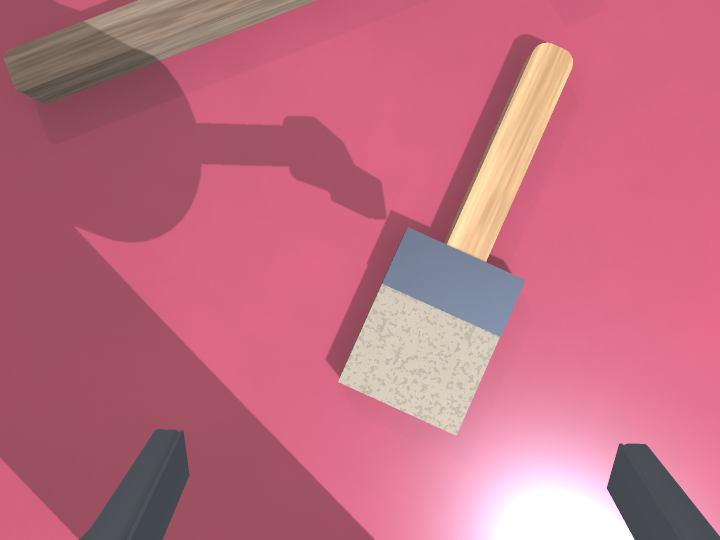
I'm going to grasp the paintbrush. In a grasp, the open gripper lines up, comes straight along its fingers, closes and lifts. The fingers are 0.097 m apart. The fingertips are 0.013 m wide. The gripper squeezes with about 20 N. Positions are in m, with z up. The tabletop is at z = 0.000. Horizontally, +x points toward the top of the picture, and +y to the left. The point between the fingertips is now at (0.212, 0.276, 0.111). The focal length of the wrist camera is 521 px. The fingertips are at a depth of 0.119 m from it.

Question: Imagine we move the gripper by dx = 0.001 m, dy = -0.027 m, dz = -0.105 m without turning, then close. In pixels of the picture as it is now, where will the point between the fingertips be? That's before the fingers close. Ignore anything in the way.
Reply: (444, 376)

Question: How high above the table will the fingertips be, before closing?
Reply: 0.006 m

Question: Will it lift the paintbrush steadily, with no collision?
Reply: Yes.
